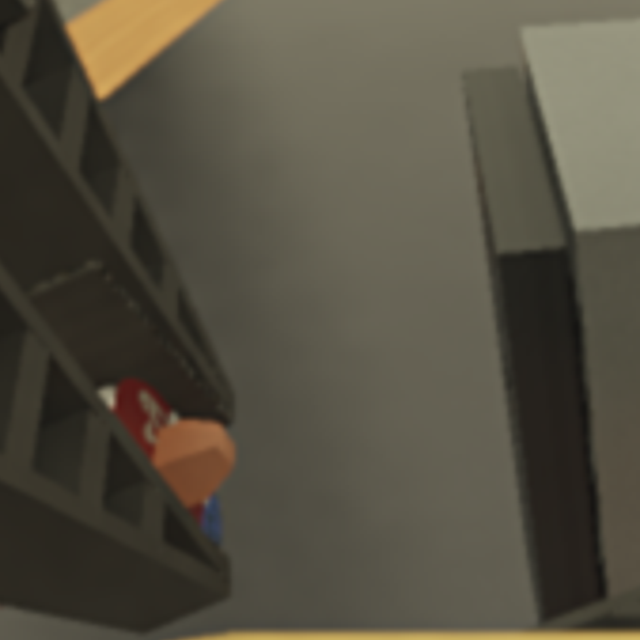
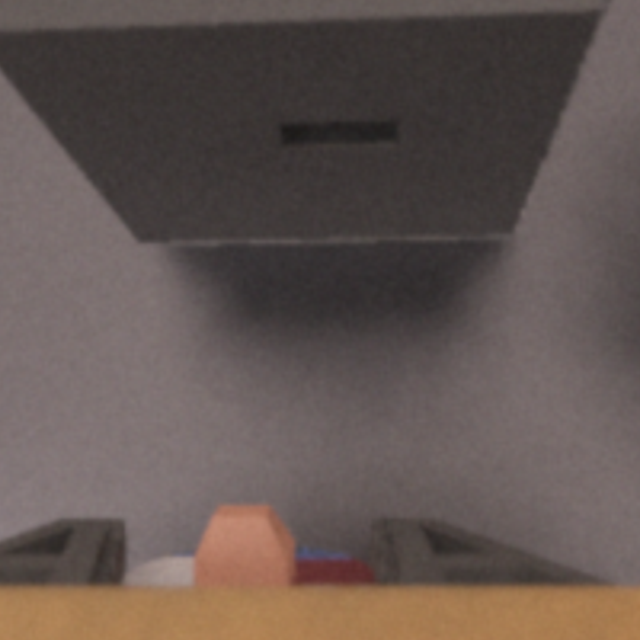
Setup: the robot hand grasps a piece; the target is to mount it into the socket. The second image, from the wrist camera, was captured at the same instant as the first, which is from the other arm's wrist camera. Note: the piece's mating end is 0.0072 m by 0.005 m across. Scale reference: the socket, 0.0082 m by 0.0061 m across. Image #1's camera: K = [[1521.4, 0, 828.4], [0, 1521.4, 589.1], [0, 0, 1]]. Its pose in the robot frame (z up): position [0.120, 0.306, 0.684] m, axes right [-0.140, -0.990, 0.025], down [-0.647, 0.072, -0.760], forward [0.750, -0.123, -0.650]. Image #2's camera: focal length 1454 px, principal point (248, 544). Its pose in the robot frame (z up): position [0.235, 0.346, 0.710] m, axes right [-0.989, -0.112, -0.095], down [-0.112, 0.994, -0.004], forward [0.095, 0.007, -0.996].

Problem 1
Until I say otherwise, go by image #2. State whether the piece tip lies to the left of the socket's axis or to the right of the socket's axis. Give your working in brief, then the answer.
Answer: Tip at (241, 510), socket at (338, 135)
Gap along the axis ≈ 27.0 mm
Pushed straight in, it lands at (241, 162)
Its miss has a component of 96.9 px left
Scale that way ≈ 13.36 px/mm
Offset = 96.9 / 13.36 = 7.3 mm
So: left

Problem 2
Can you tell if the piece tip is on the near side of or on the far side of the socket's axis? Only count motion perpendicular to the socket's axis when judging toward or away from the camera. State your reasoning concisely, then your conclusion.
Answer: Image #2: tip at (241, 510), socket at (338, 135)
Image #1: tip at (226, 445), socket at (510, 398)
Let g be the gap along the axis, d the offset away from image #2's camera, and s the offset to the right in image #2
s ≈ -7.3 mm
In image #2 it looks 27.8 mm out along the axis: 0.96 g + 0.27 d + 0.01 s = 27.8
In image #1 it looks 1.3 mm across the axis (down is positive): 0.8 d + 0.6 s = 1.3
Solving: g = 27.0 mm, d = 7.1 mm
So: far side

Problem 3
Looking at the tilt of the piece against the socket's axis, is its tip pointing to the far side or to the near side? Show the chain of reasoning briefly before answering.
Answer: If it were straight, the piece would be seen about 88° from end-on
It's seen about 107° from end-on
Its tail end leans 107 - 88 = 19° to the far side, so its tip points to the near side
So: near side

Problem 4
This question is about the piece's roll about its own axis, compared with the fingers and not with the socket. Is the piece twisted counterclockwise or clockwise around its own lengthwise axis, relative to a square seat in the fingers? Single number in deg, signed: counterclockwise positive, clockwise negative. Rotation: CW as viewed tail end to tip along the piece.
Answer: +8
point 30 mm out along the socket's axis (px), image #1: (170, 438)
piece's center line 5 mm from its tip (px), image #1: (178, 466)
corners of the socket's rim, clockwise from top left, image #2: (279, 124), (396, 121), (395, 145), (285, 148)
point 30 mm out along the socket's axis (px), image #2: (339, 549)
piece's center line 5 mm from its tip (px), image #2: (245, 571)
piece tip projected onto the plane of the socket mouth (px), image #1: (510, 412)

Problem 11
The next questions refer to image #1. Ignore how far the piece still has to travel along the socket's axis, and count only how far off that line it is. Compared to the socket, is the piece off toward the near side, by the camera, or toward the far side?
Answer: Toward the far side, 10.1 mm.

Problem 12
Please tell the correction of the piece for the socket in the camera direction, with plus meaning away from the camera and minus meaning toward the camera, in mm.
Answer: -10.1 mm

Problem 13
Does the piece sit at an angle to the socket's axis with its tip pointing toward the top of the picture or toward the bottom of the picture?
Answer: up

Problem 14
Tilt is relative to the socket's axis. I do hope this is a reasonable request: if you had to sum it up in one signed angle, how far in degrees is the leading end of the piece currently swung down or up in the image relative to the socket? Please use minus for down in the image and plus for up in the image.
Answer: +16°
